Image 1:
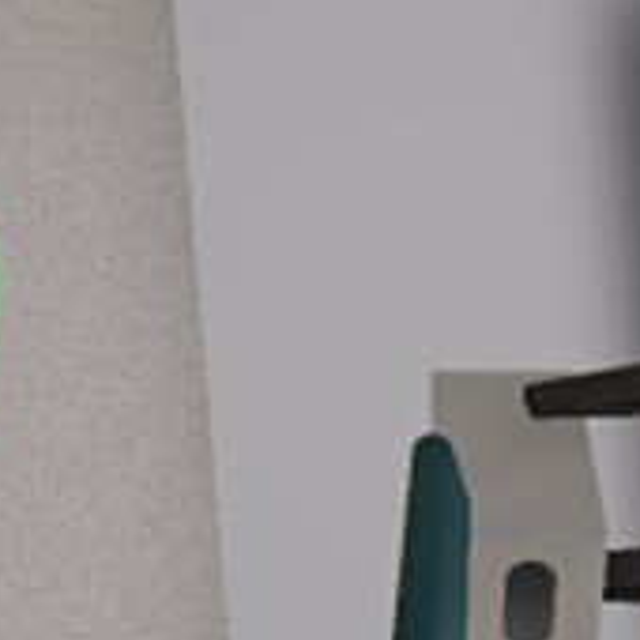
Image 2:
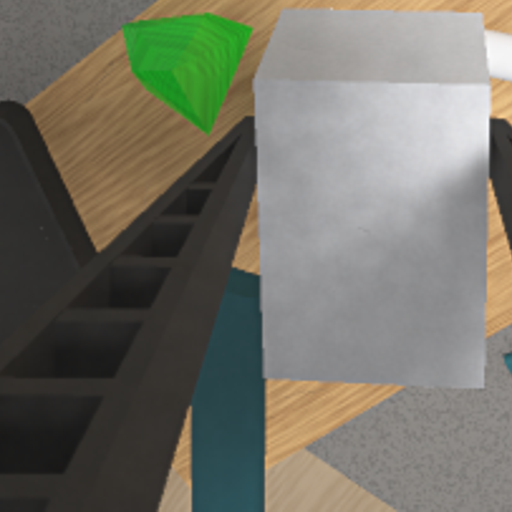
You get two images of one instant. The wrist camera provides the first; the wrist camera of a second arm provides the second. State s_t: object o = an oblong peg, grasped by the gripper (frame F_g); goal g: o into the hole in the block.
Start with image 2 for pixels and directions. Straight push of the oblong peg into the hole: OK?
Not yet. Swing the oblong peg's back end 2° to the right and 3° toward the viewer, pivoting on its tip. Twist it 17° clockwise, as seen from its back end. Move the oblong peg 19.4 mm to the right and 16.1 mm toward the viewer. Then slide it straight in.

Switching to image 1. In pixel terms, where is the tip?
(441,478)

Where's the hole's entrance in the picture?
(529,605)

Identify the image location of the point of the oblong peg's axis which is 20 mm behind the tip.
(435,564)

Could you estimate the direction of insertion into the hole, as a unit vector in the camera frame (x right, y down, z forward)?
[-0.02, -0.47, 0.88]

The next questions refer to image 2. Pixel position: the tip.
(228,278)

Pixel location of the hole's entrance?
(354,333)

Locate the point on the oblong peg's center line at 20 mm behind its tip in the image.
(228,379)

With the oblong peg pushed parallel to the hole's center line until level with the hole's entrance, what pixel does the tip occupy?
(228,272)

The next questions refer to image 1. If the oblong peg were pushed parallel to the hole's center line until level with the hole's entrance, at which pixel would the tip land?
(441,474)

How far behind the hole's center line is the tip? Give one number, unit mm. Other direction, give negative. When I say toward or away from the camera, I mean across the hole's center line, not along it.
-22.8

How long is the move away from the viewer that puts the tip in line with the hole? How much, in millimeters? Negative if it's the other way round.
22.8
